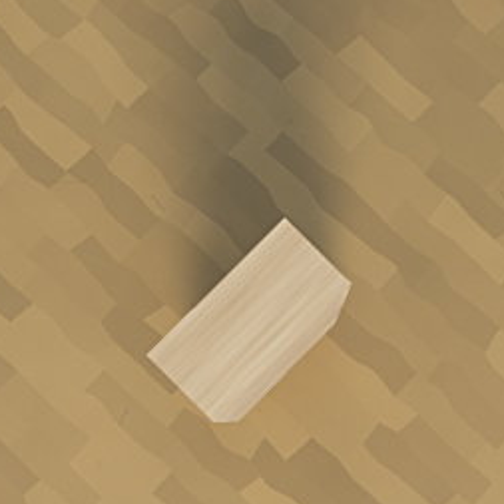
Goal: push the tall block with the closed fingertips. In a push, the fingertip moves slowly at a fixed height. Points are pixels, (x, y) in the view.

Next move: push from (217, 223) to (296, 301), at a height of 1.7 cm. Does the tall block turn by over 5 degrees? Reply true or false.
true
